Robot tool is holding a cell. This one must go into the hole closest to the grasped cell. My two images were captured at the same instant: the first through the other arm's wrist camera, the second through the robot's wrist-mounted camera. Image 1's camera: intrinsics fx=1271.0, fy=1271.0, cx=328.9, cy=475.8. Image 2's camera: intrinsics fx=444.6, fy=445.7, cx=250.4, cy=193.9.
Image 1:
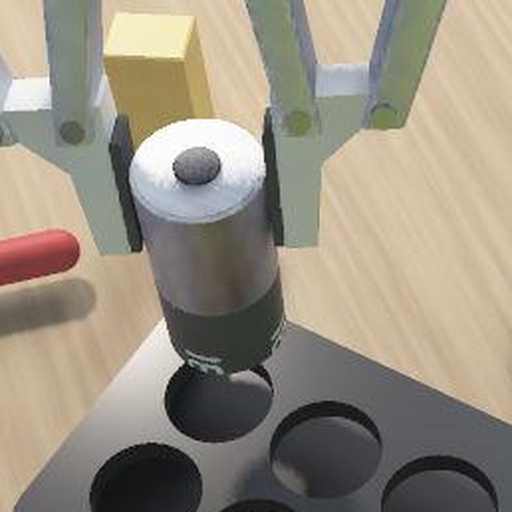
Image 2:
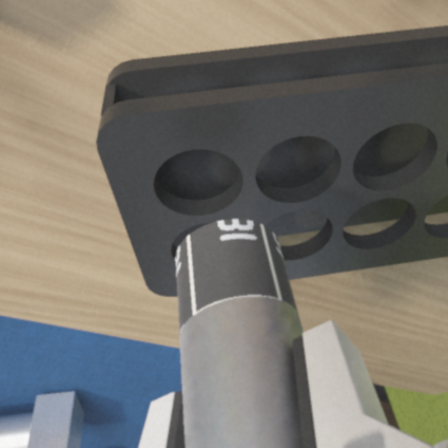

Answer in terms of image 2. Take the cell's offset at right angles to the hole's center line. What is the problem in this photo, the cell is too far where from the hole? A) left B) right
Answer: B
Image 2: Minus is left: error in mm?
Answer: 5.8 mm
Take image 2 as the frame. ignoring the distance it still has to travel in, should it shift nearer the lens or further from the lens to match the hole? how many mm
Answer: further from the lens, 2.5 mm
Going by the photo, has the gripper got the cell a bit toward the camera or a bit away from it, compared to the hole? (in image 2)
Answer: A bit toward the camera, 2.5 mm.
